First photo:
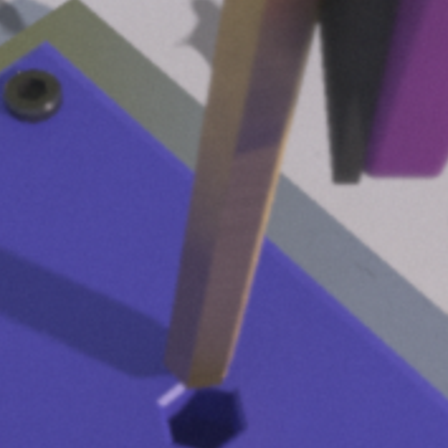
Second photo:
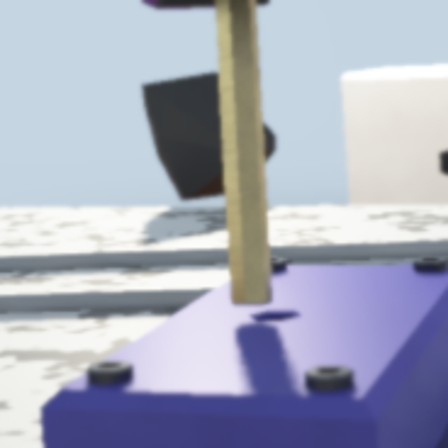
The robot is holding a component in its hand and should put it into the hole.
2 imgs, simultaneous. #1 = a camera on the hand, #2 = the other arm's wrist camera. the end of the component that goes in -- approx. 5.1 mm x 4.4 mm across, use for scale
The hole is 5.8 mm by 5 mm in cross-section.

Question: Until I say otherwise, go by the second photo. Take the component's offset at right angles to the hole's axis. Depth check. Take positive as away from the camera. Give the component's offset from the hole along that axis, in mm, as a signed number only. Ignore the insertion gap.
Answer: -2.0

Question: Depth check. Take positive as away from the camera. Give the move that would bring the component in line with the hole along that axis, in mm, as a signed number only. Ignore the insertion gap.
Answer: +2.0

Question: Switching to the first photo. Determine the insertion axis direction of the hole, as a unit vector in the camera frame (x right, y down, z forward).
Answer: [0.06, 0.59, 0.81]

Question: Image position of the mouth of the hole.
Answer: [202, 414]

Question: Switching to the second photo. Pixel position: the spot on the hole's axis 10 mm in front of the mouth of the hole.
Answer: [269, 232]

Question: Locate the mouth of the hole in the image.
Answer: [275, 315]

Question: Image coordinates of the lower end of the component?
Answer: [252, 304]

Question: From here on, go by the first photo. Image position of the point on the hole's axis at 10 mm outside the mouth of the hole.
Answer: [200, 344]

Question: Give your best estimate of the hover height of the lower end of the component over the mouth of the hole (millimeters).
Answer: 1.9 mm

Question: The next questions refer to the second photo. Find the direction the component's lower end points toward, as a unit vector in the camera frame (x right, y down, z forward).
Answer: [0.05, 0.99, -0.09]

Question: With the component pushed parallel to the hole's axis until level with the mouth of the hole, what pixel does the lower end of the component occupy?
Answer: [253, 320]

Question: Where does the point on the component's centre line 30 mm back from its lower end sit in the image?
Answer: [238, 52]

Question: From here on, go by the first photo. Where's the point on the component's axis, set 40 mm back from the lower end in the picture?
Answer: [268, 23]

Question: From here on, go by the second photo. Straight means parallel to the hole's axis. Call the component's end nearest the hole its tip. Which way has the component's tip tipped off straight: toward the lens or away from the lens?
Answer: Toward the lens, by 7.5°.

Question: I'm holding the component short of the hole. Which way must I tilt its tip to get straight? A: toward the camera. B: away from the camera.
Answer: B

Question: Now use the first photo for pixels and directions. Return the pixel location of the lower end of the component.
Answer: [197, 360]

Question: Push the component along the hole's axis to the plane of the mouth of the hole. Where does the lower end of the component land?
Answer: [198, 373]

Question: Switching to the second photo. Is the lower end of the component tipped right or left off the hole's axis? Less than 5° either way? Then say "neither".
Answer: neither

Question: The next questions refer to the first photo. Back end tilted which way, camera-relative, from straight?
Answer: Toward the camera.
